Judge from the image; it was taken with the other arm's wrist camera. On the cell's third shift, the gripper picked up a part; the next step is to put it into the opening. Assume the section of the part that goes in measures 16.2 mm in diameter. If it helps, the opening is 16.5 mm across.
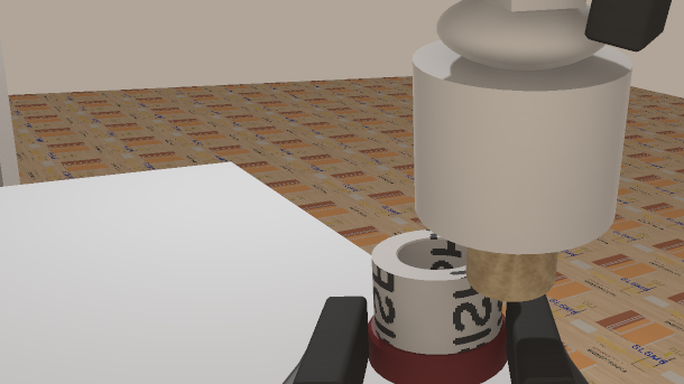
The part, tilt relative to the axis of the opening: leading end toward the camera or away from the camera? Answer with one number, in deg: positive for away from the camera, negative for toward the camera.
7

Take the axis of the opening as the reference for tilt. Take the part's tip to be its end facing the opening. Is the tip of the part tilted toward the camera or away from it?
away

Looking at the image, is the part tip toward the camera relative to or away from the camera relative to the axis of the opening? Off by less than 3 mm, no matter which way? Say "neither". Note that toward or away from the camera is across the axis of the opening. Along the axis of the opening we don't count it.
toward

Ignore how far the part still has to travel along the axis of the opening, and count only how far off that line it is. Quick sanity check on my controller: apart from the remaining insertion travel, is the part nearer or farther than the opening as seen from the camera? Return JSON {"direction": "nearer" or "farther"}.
{"direction": "nearer"}

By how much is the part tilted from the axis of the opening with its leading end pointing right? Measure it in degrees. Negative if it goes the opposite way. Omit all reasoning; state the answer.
-1
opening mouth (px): x=437, y=252
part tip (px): x=510, y=278
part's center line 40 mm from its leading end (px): x=521, y=61
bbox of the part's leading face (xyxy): [468, 257, 553, 301]
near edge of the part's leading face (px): x=512, y=301
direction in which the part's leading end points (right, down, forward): [-0.01, 0.89, 0.45]
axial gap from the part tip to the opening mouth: 2.4 mm
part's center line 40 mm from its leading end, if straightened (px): x=517, y=55
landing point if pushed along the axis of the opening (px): x=510, y=290
